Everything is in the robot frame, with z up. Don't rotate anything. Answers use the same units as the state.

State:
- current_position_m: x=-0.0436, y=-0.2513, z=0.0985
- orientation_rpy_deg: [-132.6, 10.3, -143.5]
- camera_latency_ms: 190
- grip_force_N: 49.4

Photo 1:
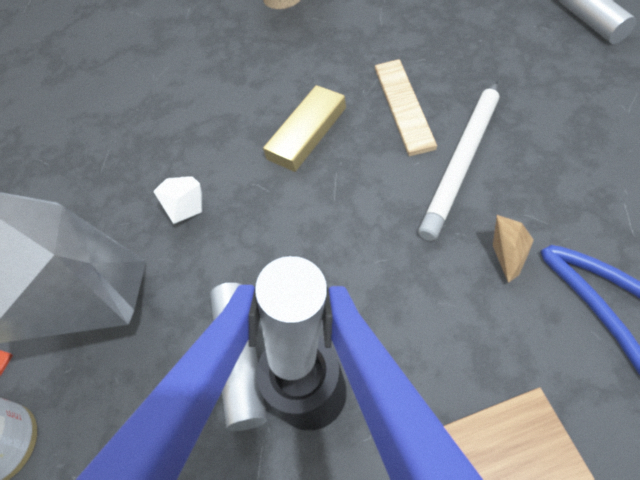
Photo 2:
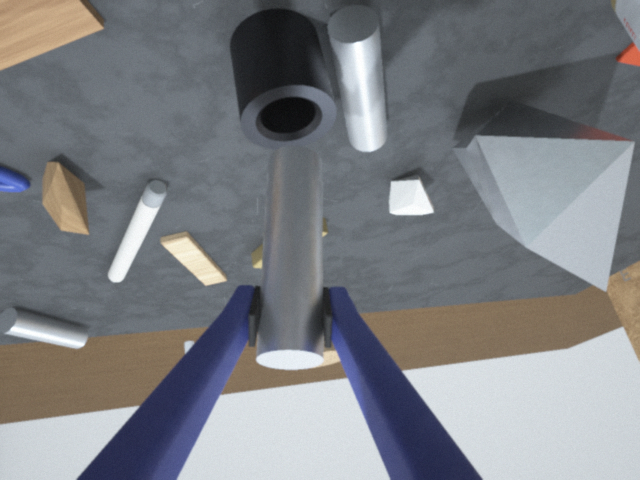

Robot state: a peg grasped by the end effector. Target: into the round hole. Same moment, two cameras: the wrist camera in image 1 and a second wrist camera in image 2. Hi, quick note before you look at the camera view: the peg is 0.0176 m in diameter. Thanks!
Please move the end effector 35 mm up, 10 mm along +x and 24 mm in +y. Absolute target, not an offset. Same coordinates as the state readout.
x=-0.0336, y=-0.2273, z=0.1335

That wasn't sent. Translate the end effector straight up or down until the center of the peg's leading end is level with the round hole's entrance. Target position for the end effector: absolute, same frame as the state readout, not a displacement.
x=-0.0436, y=-0.2513, z=0.0810
